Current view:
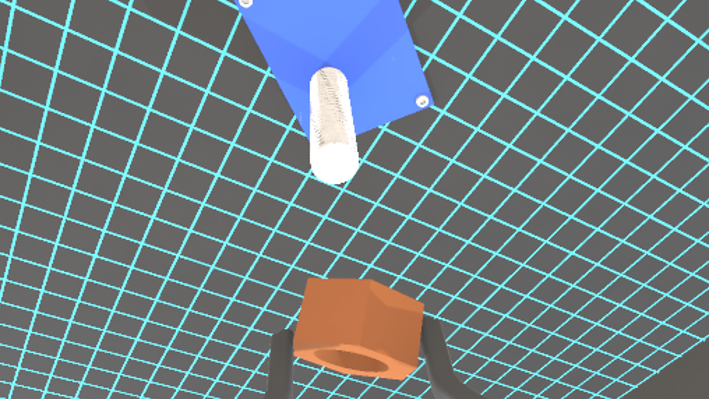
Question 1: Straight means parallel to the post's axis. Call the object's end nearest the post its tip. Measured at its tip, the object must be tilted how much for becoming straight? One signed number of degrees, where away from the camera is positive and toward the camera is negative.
+23°
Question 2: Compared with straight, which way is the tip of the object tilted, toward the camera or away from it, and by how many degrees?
Toward the camera, 23°
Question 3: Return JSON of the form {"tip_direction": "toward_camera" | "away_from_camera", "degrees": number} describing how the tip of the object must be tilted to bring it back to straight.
{"tip_direction": "away_from_camera", "degrees": 23}
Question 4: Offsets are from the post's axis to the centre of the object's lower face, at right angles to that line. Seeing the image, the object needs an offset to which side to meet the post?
The left
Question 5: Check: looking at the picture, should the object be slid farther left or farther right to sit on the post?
Farther left
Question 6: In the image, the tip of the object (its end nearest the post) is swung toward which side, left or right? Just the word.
right
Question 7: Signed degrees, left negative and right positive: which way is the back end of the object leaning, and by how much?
-15°
